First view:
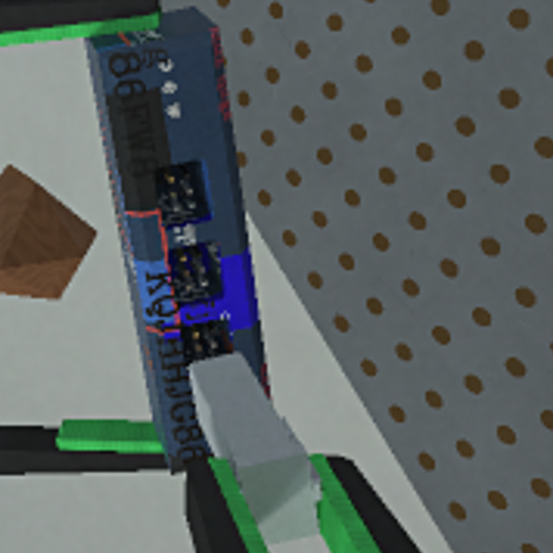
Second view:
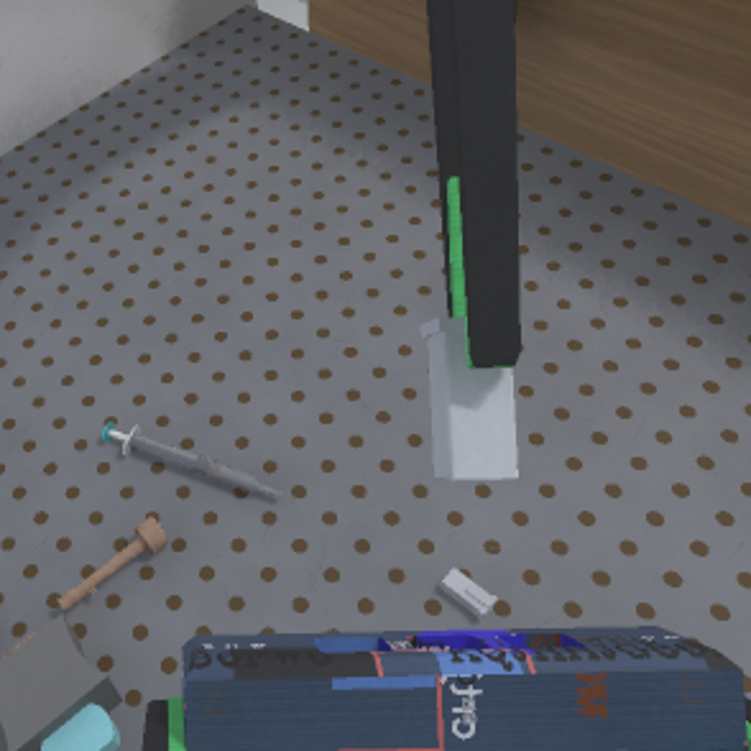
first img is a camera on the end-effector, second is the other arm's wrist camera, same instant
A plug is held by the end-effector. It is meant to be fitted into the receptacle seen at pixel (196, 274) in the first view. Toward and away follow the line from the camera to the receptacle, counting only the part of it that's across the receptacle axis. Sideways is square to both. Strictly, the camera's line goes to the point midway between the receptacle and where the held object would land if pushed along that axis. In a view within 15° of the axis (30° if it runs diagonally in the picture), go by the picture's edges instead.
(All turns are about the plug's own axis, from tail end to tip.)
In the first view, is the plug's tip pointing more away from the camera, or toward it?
away
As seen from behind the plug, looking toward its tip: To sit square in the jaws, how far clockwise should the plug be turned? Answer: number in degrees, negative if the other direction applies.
+12
